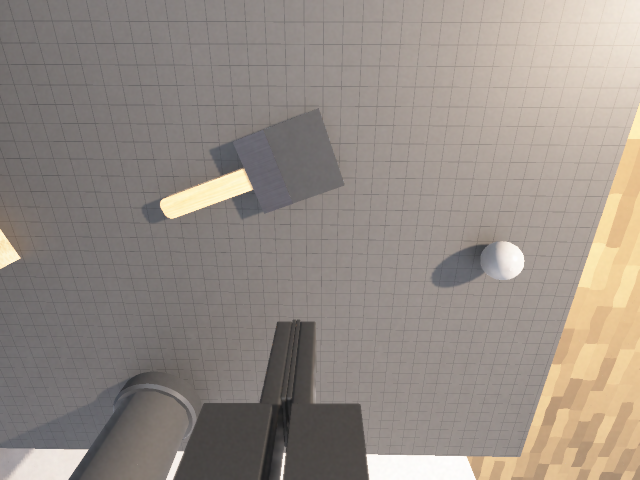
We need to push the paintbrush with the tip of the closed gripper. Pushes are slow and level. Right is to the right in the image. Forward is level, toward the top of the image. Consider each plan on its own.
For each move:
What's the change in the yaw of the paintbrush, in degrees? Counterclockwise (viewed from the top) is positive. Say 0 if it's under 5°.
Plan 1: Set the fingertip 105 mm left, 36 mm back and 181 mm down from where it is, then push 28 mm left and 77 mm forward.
-34
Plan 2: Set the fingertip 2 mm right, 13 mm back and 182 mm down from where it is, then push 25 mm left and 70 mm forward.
40
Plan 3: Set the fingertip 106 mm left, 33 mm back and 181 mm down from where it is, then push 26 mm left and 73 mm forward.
-34
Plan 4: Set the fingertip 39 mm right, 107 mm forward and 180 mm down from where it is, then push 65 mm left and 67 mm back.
0
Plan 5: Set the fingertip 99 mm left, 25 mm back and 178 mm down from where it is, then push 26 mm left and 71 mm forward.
-38
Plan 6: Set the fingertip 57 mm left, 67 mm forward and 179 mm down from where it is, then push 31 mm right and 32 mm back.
-24
